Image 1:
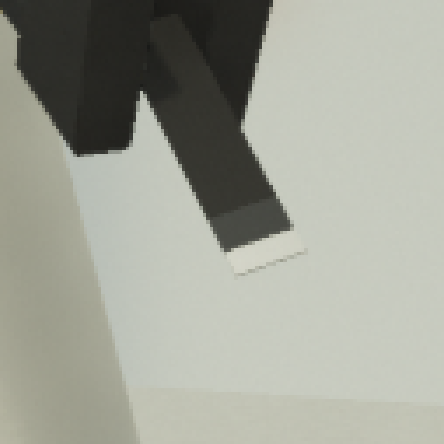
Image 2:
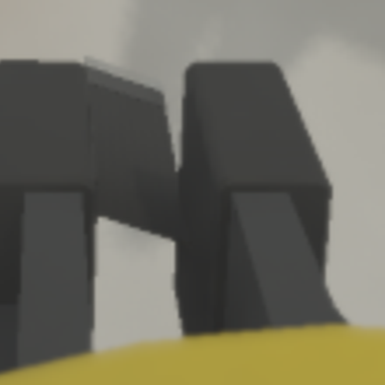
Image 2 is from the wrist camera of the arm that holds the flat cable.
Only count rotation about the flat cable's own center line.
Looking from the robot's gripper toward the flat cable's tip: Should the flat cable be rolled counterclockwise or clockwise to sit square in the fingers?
Counterclockwise
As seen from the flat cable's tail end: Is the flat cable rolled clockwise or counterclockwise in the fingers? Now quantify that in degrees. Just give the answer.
18° clockwise
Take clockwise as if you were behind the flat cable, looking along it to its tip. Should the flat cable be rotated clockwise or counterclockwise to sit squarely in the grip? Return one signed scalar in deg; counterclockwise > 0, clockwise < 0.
18
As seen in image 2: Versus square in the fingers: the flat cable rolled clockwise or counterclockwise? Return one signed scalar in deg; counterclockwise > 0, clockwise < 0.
-18
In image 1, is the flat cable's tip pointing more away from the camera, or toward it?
Toward
